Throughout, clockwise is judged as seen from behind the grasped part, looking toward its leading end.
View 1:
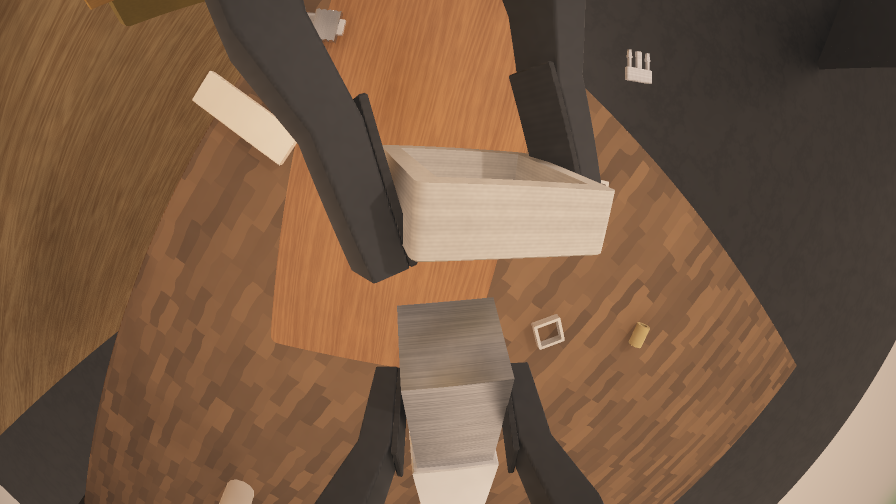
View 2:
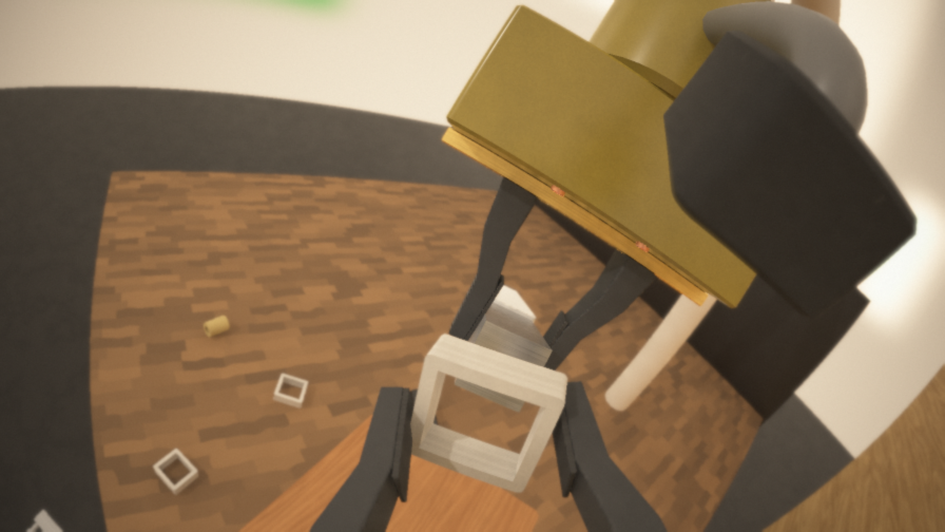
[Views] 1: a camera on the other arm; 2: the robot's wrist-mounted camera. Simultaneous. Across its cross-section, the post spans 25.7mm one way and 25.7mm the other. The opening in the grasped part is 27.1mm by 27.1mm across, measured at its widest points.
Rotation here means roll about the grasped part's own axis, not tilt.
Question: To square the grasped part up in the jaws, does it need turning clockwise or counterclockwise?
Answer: Counterclockwise
